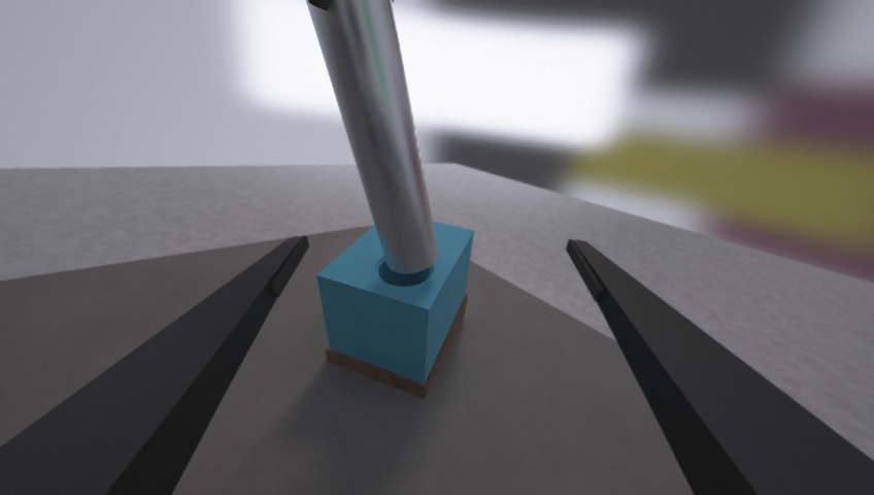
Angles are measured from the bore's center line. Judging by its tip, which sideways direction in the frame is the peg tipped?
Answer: Right

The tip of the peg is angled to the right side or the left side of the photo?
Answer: It is angled to the right side.

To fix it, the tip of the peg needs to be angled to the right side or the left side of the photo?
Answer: It needs to be angled to the left side.

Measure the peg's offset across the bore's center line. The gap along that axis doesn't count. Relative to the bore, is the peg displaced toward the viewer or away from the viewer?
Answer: Toward the viewer

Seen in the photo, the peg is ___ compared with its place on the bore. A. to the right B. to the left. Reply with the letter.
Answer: A

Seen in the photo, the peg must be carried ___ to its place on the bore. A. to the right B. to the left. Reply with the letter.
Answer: B
